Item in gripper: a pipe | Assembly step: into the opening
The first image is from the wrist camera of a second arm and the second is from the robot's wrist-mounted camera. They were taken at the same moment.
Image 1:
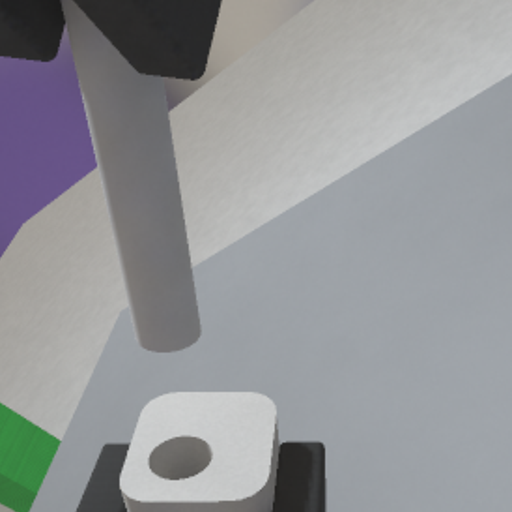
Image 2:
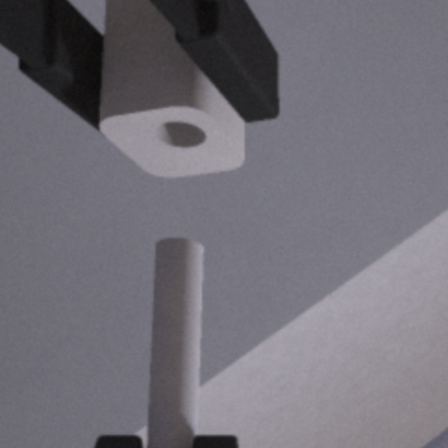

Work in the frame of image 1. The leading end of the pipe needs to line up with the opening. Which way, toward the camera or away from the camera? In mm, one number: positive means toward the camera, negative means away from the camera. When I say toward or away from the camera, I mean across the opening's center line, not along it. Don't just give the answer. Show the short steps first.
Image 1: leading end at (168, 333), opening at (180, 457)
Image 2: leading end at (179, 246), opening at (180, 134)
Let g be the gap along the axis, d the offset away from image 1's camera, and s the offset to the right in image 1
s ≈ 2.2 mm
In image 1 it looks 21.2 mm out along the axis: 0.73 g + 0.68 d - 0.01 s = 21.2
In image 2 it looks 0.6 mm across the axis (right is positive): 0.7 d - 0.71 s = 0.6
Solving: g = 26.2 mm, d = 3.1 mm
Final answer: 3.1
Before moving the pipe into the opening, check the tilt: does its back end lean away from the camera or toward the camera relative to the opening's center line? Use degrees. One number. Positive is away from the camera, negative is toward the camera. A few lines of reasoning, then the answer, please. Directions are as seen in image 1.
If it were straight, the pipe would be seen about 57° from end-on
It's seen about 56° from end-on
Its back end leans 57 - 56 = 1° toward the camera, so its leading end points away from the camera
Final answer: -1
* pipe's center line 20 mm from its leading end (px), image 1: (149, 226)
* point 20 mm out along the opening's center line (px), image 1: (163, 374)
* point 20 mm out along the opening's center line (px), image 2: (177, 215)
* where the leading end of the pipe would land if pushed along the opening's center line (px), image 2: (182, 143)
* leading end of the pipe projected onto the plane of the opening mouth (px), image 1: (190, 444)
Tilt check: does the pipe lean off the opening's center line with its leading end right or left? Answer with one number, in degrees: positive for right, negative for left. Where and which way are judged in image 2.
0
